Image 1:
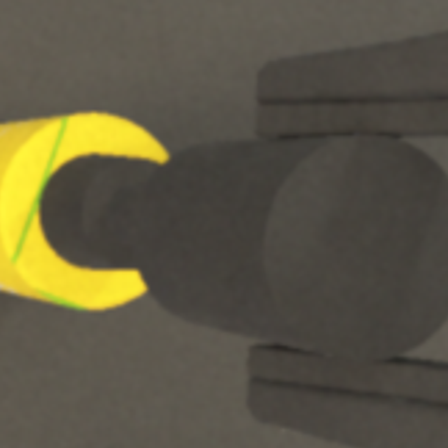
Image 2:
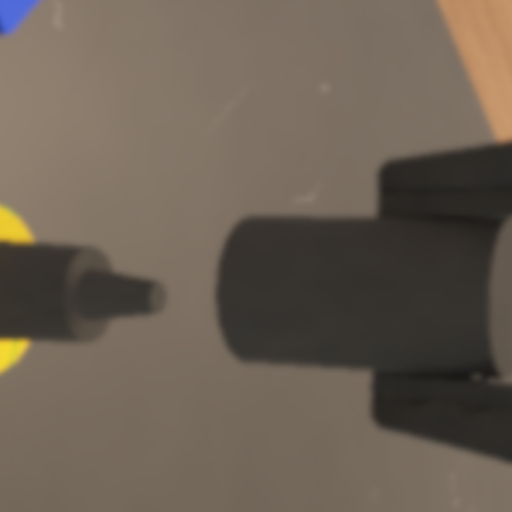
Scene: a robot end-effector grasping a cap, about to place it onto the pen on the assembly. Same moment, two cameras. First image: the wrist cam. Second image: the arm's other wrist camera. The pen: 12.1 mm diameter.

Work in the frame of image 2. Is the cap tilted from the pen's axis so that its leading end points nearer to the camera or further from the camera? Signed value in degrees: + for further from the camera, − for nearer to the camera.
0.0
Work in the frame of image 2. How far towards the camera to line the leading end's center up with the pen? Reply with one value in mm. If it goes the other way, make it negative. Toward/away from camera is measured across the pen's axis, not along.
0
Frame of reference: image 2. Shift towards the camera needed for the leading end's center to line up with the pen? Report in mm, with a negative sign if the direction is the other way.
0
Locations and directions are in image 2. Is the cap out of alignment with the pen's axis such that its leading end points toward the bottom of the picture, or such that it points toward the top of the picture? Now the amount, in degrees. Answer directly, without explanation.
Down, 0.2 degrees
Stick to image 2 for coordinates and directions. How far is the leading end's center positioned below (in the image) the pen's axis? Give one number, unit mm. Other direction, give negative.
-1
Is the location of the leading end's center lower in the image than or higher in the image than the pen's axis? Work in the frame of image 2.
Higher
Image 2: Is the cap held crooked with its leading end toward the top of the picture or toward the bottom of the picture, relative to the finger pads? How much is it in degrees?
Down, 0.2 degrees
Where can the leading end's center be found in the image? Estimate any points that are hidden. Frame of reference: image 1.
(217,234)
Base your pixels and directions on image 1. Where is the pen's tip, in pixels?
(168,215)
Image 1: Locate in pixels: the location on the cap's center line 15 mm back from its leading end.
(290,241)
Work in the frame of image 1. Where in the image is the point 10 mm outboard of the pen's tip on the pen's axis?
(209,218)
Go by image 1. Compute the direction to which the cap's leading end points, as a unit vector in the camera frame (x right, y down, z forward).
[-0.29, -0.02, 0.96]
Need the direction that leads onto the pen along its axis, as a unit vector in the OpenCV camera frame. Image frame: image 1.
[-0.29, -0.02, 0.96]
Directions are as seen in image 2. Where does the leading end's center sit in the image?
(247,289)
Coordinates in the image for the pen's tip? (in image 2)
(158,297)
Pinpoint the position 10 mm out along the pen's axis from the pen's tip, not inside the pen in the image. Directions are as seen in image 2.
(240,301)
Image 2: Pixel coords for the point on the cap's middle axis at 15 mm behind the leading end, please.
(382,294)
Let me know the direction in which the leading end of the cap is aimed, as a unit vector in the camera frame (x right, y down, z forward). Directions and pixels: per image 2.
[-0.90, -0.03, 0.44]
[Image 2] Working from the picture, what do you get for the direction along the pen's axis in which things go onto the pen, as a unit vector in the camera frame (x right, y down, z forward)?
[-0.90, -0.03, 0.44]
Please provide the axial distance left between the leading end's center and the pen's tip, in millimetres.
11 mm
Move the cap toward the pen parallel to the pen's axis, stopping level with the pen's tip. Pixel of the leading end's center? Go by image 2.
(157,285)
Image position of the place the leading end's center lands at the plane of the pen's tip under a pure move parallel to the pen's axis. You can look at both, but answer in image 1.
(171,230)
